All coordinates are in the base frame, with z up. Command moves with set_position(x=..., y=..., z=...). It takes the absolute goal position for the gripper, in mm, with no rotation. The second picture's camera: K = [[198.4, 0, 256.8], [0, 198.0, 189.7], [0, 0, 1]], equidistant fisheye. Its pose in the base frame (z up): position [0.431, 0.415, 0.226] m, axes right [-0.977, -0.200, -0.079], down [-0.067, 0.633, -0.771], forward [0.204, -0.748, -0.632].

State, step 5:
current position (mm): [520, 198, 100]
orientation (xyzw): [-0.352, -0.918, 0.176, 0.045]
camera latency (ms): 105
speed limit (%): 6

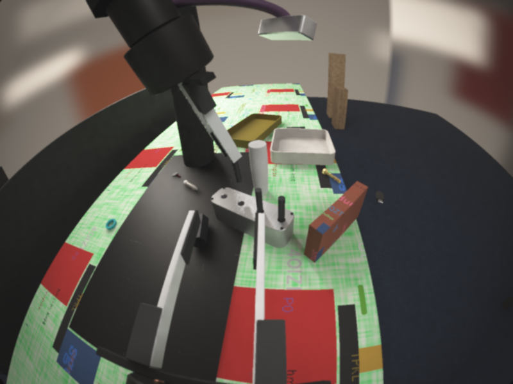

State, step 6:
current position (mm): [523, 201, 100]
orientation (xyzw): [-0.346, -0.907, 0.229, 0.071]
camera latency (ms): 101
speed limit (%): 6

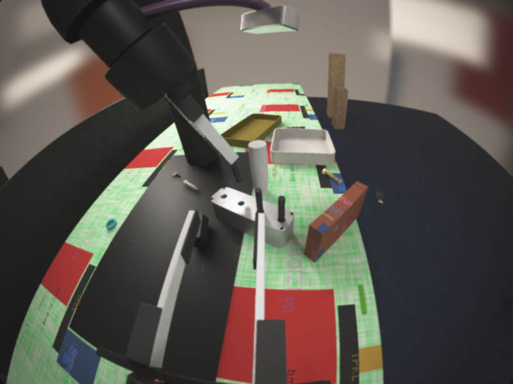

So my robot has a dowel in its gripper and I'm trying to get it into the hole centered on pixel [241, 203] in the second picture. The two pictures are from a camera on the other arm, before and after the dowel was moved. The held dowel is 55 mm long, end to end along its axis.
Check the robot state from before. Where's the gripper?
[523, 201, 100]

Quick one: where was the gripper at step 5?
[520, 198, 100]

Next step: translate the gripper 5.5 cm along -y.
set_position(x=523, y=146, z=100)
